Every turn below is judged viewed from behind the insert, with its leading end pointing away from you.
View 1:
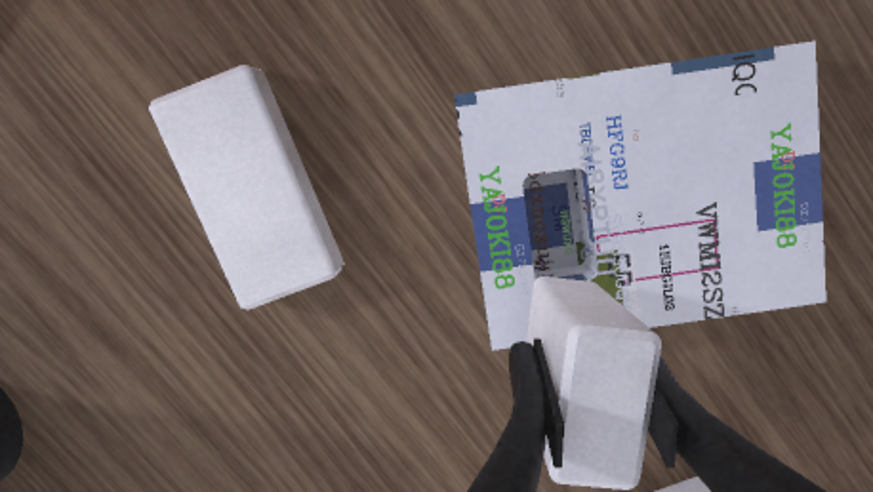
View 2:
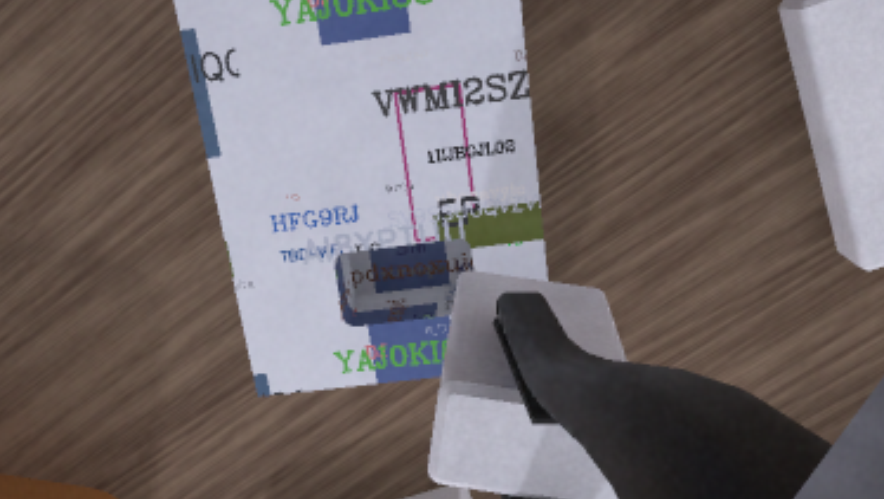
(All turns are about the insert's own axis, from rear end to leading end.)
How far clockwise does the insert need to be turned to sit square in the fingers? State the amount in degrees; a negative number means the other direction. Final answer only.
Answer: -6
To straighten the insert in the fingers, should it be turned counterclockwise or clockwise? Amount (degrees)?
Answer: counterclockwise, 6°
